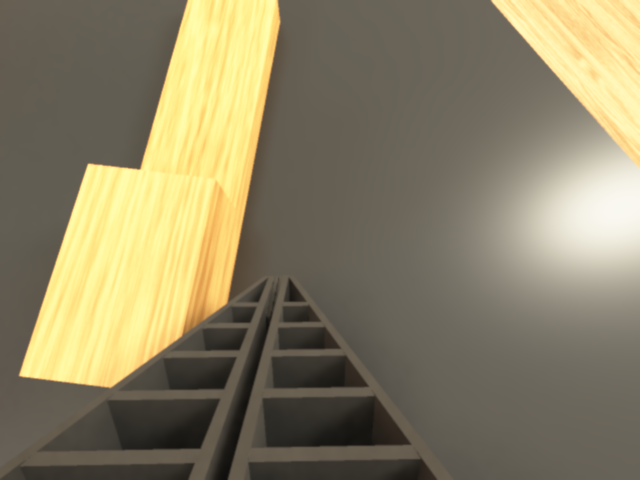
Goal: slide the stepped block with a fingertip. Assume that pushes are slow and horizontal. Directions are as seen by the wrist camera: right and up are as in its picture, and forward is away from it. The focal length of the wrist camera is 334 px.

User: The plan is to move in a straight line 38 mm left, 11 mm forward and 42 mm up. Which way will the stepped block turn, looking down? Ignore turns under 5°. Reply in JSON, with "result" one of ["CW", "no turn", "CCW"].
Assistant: {"result": "no turn"}

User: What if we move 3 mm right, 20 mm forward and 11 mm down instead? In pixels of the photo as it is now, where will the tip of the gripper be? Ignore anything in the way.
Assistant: (294, 320)

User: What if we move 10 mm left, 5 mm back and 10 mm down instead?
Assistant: (241, 336)

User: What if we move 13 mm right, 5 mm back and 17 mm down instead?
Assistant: (325, 361)

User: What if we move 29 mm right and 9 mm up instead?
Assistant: (380, 265)

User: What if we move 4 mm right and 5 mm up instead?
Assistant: (295, 281)
